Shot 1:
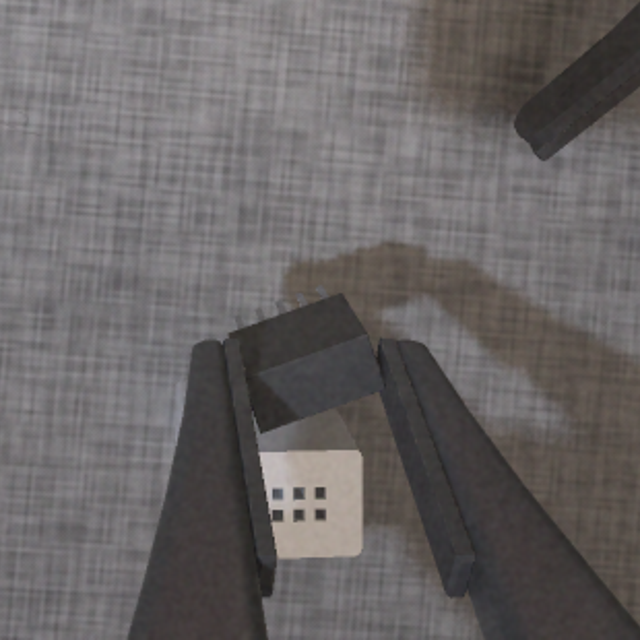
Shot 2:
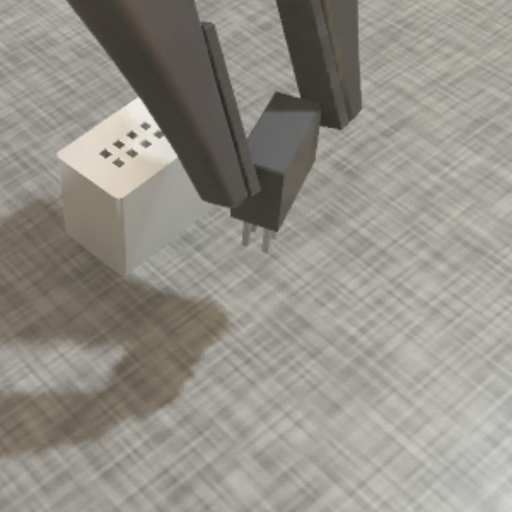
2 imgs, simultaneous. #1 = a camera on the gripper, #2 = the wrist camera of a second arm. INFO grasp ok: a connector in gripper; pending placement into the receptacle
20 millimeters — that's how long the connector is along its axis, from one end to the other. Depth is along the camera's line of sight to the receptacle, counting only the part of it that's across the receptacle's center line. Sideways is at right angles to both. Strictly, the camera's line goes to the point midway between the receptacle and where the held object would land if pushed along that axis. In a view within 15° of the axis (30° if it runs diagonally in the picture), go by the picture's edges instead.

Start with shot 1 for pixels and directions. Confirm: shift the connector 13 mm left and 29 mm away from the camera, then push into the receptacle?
No. Swing the connector's rear end 2° right, pivoting on its leading end. Roll it 20° clockwise, as seen from its rear end. Then make that move, and slide it straight in.
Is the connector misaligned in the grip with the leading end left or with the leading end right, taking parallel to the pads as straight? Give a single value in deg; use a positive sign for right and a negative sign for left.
0
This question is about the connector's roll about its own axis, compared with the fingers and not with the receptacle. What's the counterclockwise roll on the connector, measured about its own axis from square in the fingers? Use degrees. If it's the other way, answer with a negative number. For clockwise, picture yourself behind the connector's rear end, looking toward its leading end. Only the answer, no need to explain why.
20
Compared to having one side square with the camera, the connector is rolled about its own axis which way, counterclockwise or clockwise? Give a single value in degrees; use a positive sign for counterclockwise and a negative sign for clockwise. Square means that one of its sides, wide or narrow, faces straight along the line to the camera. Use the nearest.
-5
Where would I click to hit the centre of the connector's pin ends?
(282, 314)
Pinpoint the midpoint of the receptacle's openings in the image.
(277, 505)
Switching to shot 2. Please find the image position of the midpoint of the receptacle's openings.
(139, 138)
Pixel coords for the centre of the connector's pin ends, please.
(270, 219)
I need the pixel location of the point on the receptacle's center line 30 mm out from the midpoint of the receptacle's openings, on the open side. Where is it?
(134, 9)
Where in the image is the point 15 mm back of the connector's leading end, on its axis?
(277, 154)
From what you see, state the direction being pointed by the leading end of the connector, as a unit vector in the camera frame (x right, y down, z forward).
[0.05, 0.76, 0.65]
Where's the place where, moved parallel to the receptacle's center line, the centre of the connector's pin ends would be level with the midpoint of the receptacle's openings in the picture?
(269, 226)
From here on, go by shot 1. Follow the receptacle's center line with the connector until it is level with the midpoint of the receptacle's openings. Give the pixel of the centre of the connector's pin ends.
(280, 309)
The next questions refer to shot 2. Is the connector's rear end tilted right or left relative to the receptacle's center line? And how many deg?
1° right
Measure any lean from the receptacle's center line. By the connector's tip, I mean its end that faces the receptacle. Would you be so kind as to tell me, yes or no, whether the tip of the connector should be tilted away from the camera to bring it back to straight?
Yes
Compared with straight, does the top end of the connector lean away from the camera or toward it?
away
